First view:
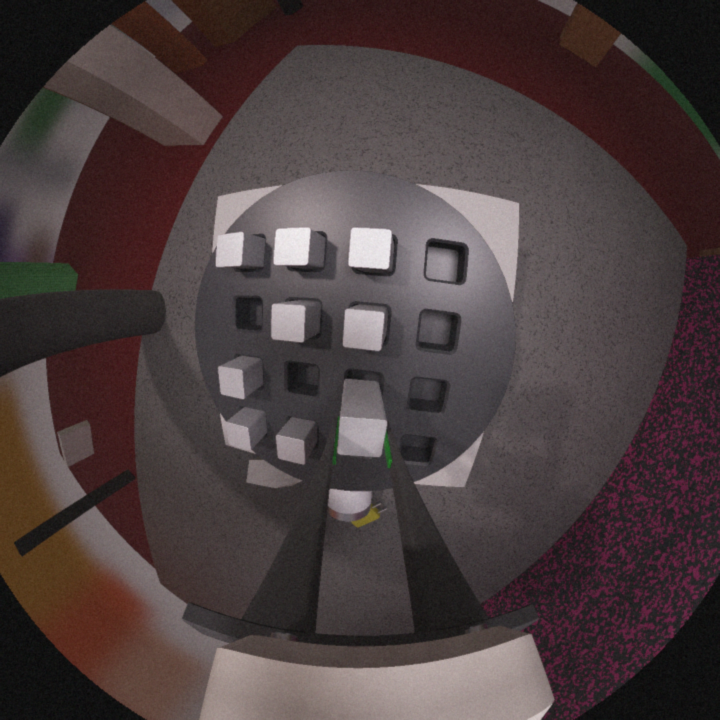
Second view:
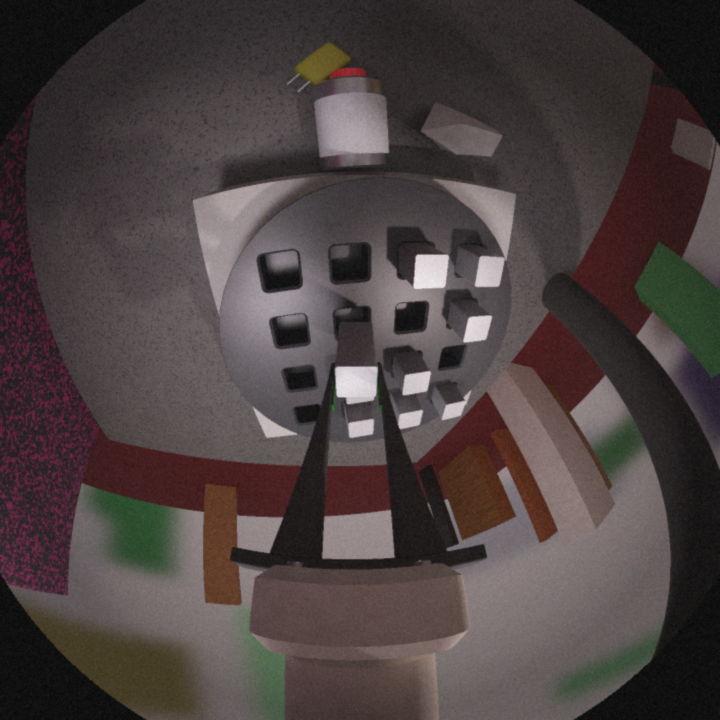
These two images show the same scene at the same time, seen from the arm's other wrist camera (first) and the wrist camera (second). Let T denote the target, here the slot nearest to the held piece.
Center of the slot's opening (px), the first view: (363, 389)
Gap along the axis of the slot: 15.1 mm
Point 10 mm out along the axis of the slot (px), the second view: (354, 330)
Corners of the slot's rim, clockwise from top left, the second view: (334, 311), (368, 307), (368, 336), (337, 340)

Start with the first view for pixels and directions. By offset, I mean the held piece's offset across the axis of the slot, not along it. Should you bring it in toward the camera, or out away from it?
Out away from it
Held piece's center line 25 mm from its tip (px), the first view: (360, 413)
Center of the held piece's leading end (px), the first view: (360, 395)
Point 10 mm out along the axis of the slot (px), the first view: (360, 394)
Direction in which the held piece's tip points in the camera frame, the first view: [-0.01, -0.30, 0.95]
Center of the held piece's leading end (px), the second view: (356, 335)
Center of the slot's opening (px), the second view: (352, 324)
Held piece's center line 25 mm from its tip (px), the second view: (356, 356)
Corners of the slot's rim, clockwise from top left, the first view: (347, 370), (382, 374), (378, 407), (345, 402)

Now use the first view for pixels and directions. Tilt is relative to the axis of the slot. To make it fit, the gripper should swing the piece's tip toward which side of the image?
Right

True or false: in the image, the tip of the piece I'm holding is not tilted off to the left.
False
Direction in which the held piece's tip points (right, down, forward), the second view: [-0.02, -0.60, 0.80]
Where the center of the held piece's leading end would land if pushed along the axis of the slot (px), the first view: (363, 387)
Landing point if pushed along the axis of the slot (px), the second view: (352, 325)

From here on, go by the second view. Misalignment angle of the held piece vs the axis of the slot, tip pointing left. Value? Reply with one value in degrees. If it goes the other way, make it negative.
-9
